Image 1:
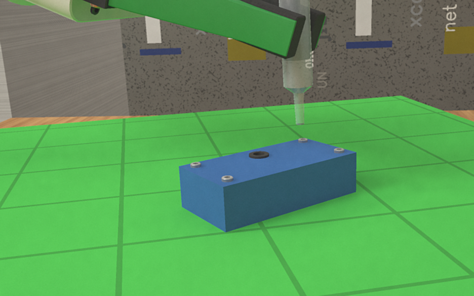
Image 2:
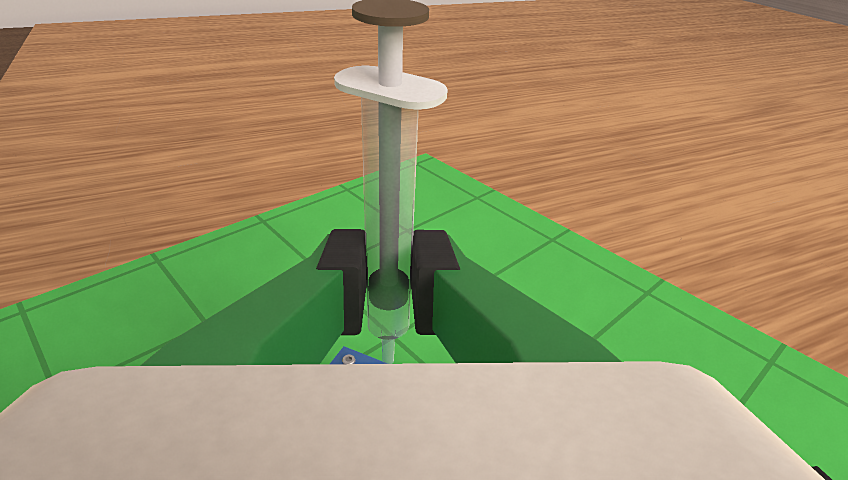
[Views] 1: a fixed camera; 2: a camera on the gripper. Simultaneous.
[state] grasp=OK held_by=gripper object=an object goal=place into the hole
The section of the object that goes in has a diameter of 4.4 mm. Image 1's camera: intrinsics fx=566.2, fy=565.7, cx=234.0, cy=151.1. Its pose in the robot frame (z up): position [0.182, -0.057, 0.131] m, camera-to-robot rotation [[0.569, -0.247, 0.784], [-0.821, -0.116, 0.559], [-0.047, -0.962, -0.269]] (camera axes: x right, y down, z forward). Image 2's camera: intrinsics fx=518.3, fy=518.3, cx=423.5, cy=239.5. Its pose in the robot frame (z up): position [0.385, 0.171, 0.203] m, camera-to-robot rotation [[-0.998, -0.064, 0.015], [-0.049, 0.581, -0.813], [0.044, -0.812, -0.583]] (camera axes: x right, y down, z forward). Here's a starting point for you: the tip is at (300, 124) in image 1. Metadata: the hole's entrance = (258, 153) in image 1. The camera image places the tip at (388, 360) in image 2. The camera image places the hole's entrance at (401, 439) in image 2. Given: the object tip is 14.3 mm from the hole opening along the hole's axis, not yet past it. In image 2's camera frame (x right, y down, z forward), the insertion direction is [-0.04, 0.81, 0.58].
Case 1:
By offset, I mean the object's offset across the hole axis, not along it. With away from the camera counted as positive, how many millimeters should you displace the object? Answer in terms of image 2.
-19 mm
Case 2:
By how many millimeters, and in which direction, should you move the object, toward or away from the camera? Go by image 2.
19 mm toward the camera
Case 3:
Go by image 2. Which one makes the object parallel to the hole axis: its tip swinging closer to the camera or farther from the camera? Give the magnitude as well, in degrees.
closer, 2.0°
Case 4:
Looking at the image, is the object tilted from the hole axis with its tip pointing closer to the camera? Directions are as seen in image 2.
no
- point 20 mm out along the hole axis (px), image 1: (257, 110)
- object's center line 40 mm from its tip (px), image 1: (295, 31)
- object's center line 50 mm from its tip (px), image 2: (389, 235)
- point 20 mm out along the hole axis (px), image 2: (402, 397)
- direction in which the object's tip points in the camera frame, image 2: [-0.05, 0.79, 0.61]
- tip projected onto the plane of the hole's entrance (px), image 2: (388, 389)
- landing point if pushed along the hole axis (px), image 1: (300, 155)
